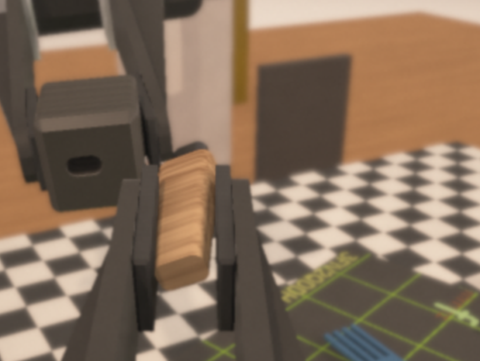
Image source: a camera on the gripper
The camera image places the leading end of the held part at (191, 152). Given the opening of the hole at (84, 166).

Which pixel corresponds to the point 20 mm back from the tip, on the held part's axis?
(186, 214)

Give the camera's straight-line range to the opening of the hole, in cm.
13.5 cm

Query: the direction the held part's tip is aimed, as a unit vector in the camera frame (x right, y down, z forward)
[0.01, -0.57, 0.82]

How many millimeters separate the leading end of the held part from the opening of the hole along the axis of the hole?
11.1 mm

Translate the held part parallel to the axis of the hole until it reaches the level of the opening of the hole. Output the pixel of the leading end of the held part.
(185, 123)

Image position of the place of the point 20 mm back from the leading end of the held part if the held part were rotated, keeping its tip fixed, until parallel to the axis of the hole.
(203, 218)

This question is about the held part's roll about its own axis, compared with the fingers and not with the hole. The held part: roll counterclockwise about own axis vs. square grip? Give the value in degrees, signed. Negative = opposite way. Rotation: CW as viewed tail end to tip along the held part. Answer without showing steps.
22

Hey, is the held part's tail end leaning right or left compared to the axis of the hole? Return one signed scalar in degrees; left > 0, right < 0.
7

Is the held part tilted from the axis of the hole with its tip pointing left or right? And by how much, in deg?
7° right

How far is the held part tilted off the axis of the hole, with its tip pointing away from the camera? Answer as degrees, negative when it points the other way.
2

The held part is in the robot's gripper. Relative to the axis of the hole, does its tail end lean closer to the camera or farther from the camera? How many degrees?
2° closer

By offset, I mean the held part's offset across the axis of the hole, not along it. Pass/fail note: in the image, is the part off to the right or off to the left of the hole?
Off to the right

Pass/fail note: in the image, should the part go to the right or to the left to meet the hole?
To the left

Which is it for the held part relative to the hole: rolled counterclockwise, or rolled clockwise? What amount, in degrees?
19° counterclockwise

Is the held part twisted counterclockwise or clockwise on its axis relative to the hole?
Counterclockwise

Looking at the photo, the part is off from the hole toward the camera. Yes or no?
Yes

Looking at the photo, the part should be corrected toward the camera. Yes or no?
No

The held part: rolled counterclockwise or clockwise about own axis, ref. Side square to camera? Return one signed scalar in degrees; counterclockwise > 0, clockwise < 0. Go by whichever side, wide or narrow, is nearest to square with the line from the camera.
27
